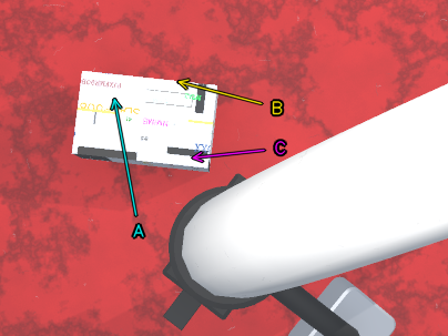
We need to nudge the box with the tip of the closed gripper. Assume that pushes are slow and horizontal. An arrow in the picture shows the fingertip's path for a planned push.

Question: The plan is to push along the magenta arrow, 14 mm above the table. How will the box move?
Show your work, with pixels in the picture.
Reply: The push goes from (264, 150) to (193, 157).
In the picture, it goes mostly left.
The center of mass is at (147, 122).
The push's line passes below the center of mass.
Pushing left, below the center of mass, turns it clockwise.
Answer: It slides, and turns clockwise by about 15° (seen from above).
